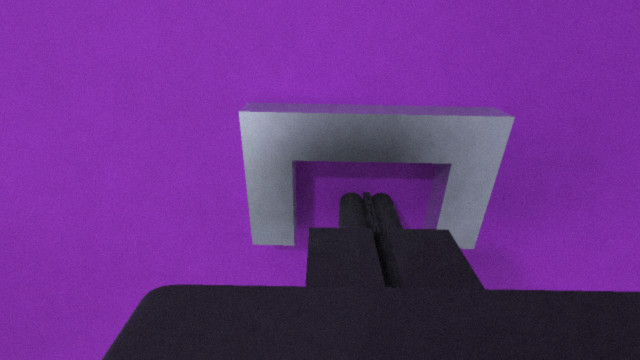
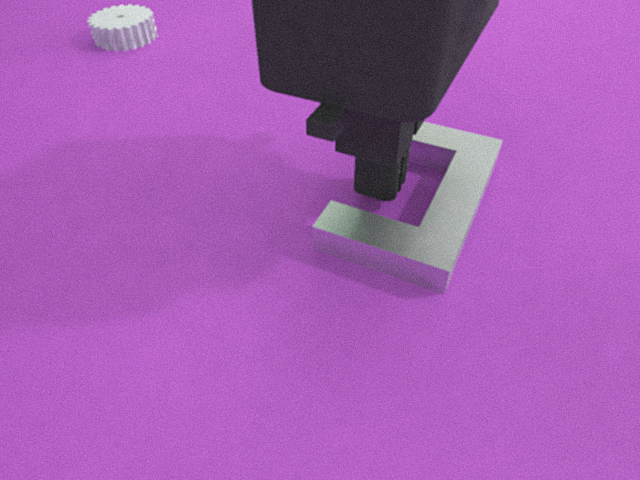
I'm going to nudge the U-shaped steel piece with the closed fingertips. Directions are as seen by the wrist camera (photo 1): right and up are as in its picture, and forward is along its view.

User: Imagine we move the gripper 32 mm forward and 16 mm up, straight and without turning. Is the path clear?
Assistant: No

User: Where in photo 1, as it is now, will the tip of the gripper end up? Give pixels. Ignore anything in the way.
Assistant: (356, 174)

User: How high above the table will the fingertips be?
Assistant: -31 mm
